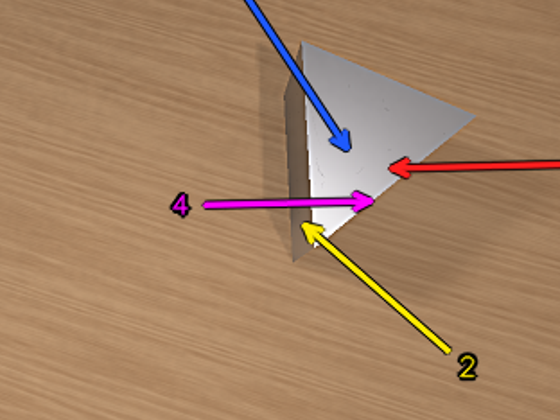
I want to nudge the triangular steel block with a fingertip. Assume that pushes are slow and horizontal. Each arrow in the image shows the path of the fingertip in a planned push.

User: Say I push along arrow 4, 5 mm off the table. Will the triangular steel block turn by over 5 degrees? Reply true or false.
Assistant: true

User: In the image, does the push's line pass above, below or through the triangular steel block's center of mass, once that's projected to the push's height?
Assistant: Below it

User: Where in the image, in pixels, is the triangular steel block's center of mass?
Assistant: (346, 153)

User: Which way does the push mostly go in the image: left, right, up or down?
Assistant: right

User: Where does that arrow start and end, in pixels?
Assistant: From (205, 205) to (369, 201)
